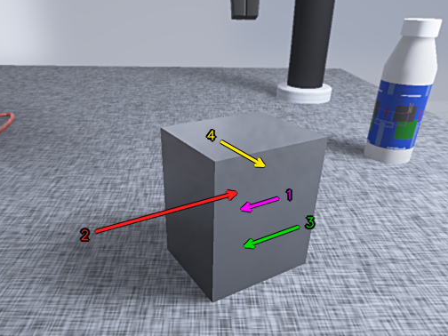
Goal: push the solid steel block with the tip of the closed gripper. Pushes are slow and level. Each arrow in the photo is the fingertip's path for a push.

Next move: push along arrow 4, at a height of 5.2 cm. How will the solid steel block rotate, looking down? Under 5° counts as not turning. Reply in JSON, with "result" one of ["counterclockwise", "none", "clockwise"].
{"result": "clockwise"}
